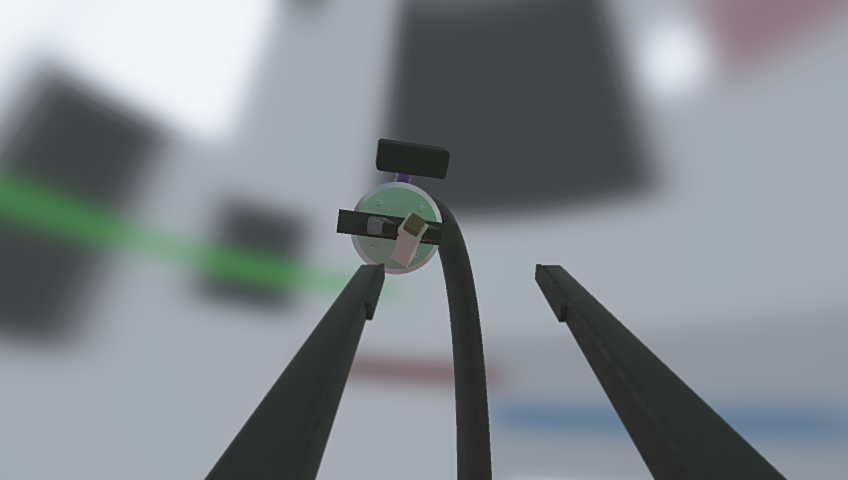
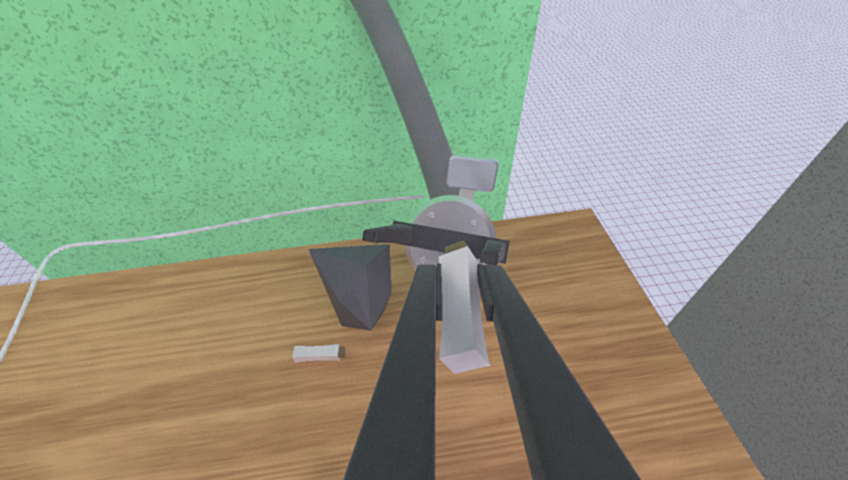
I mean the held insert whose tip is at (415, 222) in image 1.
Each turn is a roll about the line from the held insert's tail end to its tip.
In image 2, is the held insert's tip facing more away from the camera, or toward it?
Away

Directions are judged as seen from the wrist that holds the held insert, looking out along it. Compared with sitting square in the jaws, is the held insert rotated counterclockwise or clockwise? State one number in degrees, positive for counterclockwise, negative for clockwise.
+27
